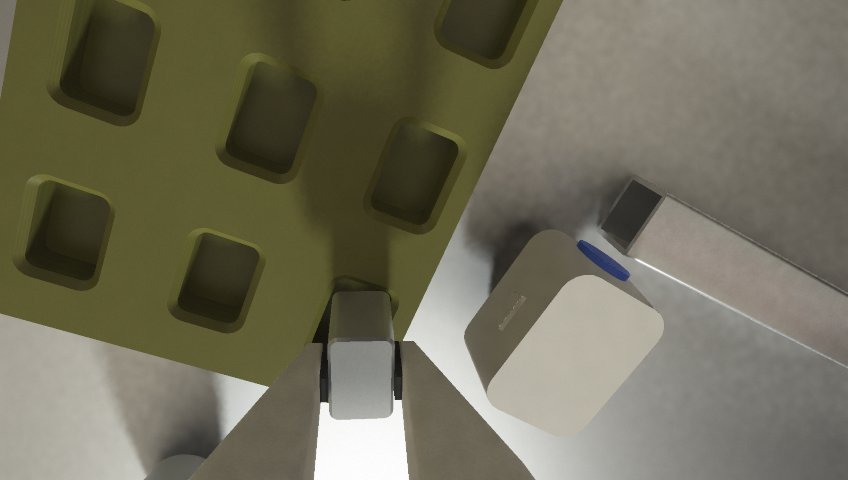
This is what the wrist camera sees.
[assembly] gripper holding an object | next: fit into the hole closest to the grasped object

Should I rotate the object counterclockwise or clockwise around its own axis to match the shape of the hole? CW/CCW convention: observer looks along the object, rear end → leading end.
clockwise

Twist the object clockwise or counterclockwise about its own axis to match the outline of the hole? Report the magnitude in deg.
21.0° clockwise

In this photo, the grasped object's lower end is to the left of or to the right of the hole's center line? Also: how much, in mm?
2.8 mm right

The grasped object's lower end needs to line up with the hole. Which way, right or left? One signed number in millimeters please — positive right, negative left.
-2.8

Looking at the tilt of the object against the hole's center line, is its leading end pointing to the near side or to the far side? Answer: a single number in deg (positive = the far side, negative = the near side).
0.0

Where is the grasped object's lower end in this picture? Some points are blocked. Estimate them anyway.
(361, 327)

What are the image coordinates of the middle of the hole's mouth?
(351, 325)

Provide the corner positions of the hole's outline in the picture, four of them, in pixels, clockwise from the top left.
(338, 278), (395, 297), (363, 367), (308, 351)

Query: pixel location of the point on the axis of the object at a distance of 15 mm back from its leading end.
(361, 358)

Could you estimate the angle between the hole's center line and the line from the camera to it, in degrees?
30.6

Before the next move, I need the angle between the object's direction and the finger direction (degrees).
0.0

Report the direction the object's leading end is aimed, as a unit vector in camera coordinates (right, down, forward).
[-0.10, -0.37, 0.92]

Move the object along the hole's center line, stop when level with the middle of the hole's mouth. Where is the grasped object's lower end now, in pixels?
(361, 323)

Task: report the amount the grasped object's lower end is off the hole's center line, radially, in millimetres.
2.8
